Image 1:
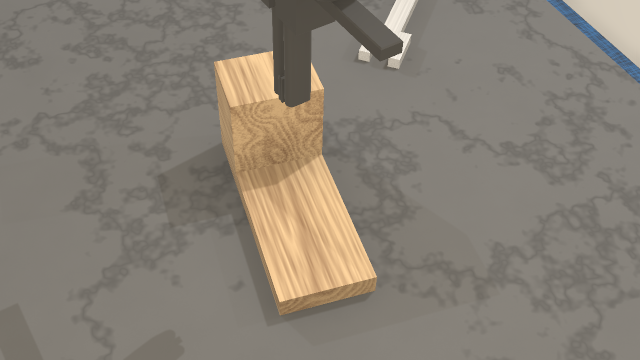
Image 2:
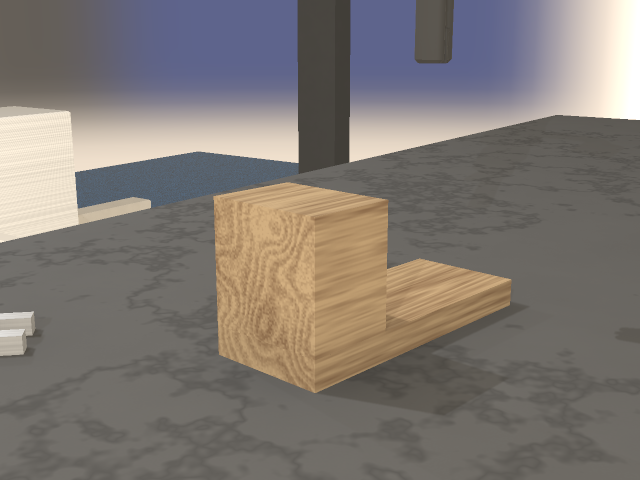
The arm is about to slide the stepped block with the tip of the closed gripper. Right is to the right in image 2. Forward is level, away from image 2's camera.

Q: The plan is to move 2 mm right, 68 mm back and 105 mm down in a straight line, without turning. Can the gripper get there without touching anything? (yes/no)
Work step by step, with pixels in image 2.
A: Path of the gripper's tip: (433, 62) to (453, 353)
Height above the table: 115 mm to 10 mm
Nothing is in the way.
Answer: yes
